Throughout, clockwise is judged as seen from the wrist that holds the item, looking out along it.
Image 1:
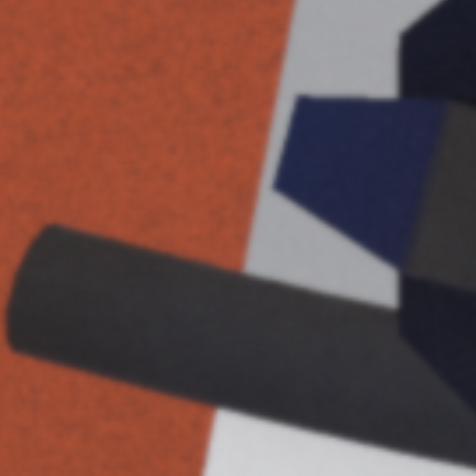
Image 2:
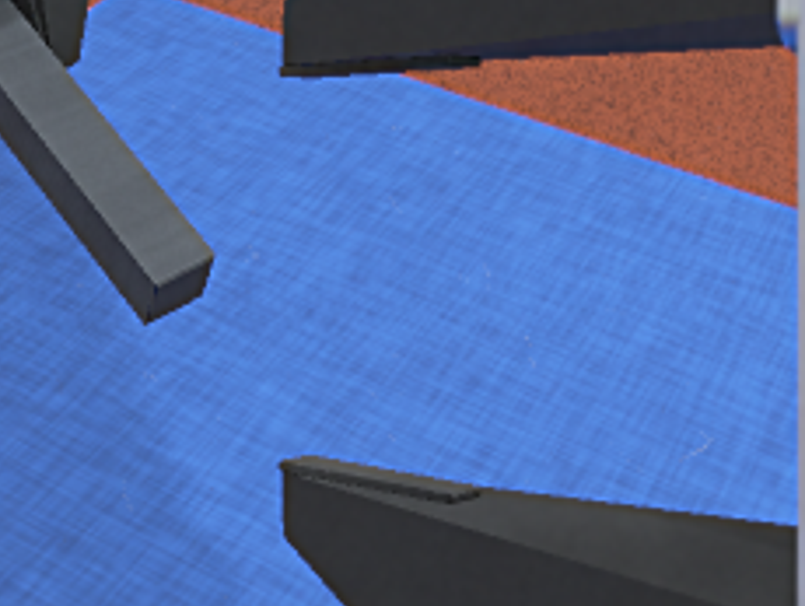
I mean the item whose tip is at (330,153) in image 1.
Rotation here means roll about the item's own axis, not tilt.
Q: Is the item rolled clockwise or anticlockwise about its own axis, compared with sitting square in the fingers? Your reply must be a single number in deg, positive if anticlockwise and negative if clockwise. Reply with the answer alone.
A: -15
